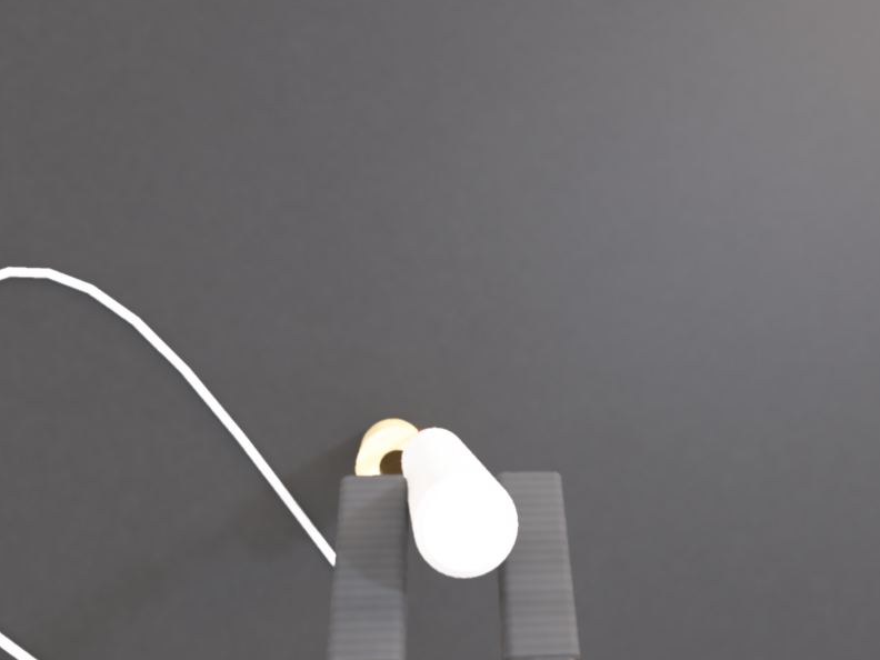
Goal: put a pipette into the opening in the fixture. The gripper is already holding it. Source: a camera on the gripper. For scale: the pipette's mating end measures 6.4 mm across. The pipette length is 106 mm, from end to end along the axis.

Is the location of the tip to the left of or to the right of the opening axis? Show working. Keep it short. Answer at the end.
Tip at (419, 431), opening at (397, 468)
Gap along the axis ≈ 1.5 mm
Pushed straight in, it lands at (419, 431)
Its miss has a component of 22.1 px to the right
Scale that way ≈ 4.07 px/mm
Offset = 22.1 / 4.07 = 5.4 mm
Answer: right

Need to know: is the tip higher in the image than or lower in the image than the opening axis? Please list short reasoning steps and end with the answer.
Tip at (419, 431), opening at (397, 468)
Gap along the axis ≈ 1.5 mm
Pushed straight in, it lands at (419, 431)
Its miss has a component of 36.6 px toward the top of the picture
Scale that way ≈ 4.08 px/mm
Offset = 36.6 / 4.08 = 9.0 mm
Answer: higher

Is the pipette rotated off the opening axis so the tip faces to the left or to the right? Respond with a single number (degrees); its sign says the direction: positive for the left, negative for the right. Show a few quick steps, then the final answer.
Tip at (419, 431)
50 mm back along its center line: (433, 458)
If it were straight, that would be at (435, 445)
The difference has a component of 2.1 px to the left
At about 5.52 px/mm, that's 2.1 / 5.52 = 0.4 mm
Its back end leans asin(0.4 / 50) = 0° that way
Answer: 0

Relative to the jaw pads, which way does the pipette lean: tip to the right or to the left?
left

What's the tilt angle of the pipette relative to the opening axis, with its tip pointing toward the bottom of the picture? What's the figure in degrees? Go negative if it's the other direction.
-3

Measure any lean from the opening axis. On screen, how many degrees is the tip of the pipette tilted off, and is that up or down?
3°, up

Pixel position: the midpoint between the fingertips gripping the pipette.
(451, 485)

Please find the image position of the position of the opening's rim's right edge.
(415, 467)

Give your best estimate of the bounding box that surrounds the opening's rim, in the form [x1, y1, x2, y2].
[378, 449, 415, 486]

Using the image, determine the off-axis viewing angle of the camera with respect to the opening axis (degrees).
6°

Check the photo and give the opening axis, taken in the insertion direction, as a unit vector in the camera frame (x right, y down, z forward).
[-0.14, 0.05, 0.99]

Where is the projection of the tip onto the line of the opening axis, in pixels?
(397, 468)
